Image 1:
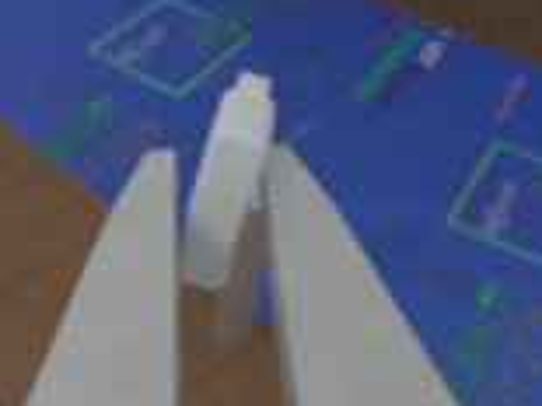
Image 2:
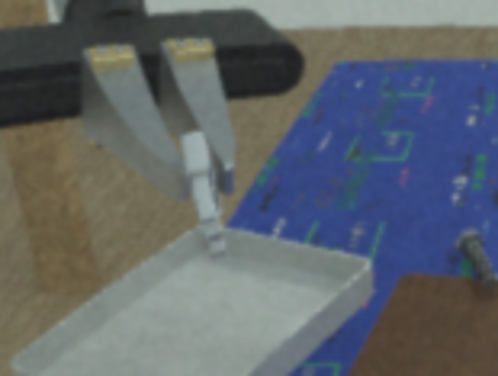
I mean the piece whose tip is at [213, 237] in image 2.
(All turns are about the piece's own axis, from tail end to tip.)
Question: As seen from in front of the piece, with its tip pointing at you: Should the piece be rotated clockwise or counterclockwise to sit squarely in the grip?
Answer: Clockwise
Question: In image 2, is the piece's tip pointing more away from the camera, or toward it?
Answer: Toward
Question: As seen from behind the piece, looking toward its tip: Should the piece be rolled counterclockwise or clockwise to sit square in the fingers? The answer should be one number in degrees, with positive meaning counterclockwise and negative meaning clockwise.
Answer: 17.6
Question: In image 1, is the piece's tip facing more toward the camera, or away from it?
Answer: Away
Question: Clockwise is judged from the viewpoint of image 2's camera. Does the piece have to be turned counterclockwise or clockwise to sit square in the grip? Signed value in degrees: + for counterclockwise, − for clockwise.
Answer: -17.6
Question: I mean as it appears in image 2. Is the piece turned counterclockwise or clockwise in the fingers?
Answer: Counterclockwise
